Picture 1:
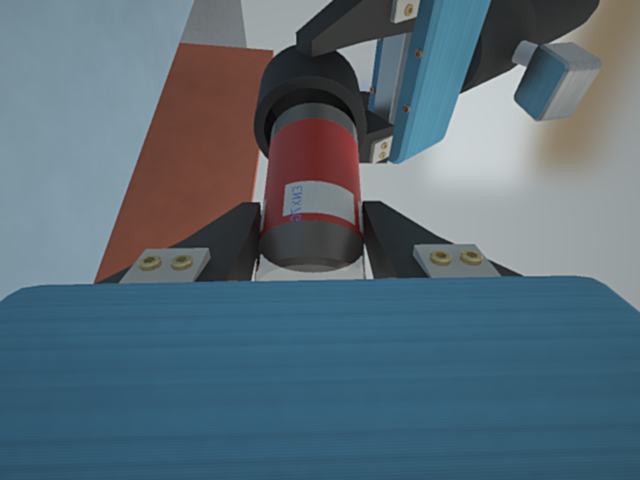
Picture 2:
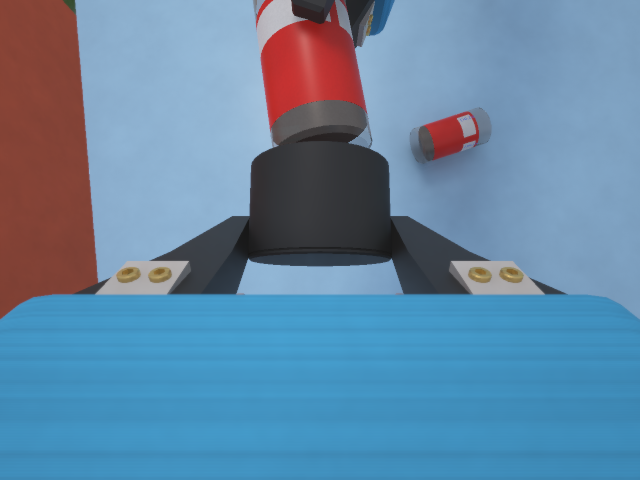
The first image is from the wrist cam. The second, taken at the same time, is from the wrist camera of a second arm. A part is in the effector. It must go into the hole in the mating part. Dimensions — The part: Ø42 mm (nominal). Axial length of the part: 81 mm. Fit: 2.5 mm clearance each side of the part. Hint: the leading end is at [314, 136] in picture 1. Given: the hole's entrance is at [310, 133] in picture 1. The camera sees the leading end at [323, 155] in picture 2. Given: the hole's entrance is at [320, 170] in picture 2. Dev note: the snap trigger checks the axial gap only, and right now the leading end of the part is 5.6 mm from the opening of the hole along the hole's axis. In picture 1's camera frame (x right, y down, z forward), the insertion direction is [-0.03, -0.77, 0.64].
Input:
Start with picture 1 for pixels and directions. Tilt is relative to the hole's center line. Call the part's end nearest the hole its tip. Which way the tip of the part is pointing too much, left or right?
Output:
It points too much to the right.
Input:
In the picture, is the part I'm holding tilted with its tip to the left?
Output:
No
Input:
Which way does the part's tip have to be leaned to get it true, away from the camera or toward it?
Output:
Away
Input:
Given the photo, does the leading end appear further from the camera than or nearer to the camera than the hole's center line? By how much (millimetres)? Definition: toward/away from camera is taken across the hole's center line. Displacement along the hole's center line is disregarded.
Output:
nearer, 2 mm
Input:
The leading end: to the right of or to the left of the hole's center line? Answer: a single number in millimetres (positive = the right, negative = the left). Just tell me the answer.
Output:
2
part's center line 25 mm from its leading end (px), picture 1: [313, 174]
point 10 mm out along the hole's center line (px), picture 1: [310, 144]
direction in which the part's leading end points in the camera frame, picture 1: [0.01, -0.86, 0.52]
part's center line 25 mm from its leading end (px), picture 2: [315, 102]
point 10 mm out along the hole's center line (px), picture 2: [320, 148]
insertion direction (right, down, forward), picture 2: [0.00, 0.99, -0.15]
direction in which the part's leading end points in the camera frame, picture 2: [0.15, 0.97, -0.18]
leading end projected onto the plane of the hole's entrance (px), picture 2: [323, 168]
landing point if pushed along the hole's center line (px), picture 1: [314, 130]
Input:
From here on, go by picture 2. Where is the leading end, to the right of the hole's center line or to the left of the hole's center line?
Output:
right
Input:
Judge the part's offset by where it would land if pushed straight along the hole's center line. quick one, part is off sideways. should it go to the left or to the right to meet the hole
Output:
to the left
